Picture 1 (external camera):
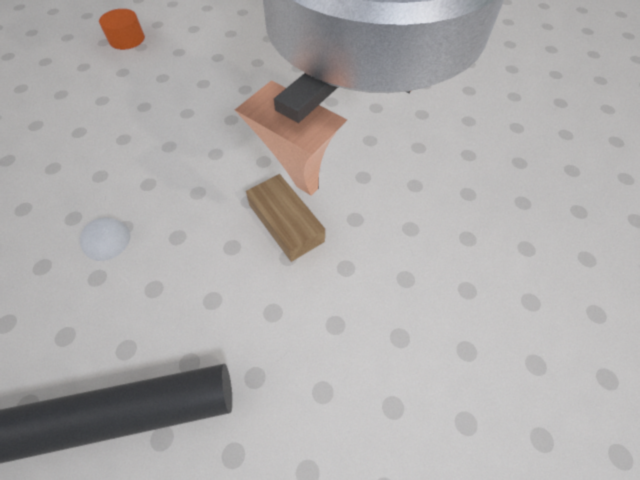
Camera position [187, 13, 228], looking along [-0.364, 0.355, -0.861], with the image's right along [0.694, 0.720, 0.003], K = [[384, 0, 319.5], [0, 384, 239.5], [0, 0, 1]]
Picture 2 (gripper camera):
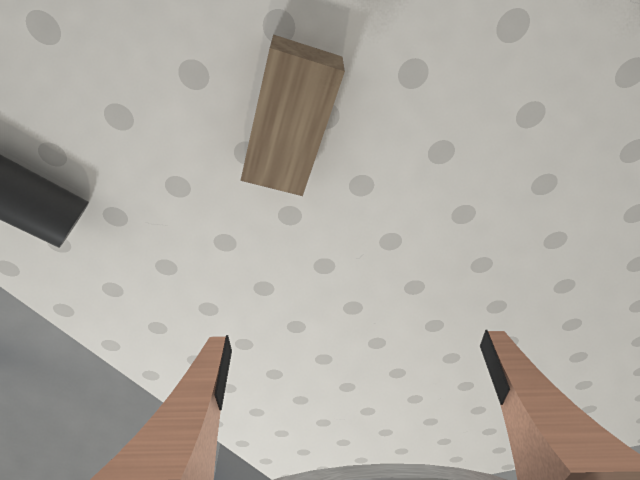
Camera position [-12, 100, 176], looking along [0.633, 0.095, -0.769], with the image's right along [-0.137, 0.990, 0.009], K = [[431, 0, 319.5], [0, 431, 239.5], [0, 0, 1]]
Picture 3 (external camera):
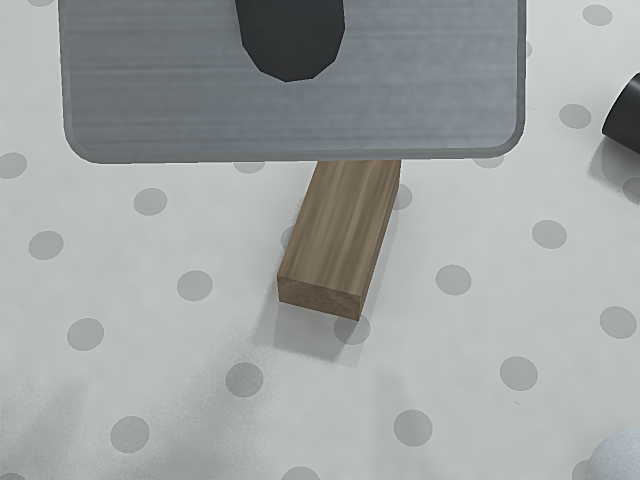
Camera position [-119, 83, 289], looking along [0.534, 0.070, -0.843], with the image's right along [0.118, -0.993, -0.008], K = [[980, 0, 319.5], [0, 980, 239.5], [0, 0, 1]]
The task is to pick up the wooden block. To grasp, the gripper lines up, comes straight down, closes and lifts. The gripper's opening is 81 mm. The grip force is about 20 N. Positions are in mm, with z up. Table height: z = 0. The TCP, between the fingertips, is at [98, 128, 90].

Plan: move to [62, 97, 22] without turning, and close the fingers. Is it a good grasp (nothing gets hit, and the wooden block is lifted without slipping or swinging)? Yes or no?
No
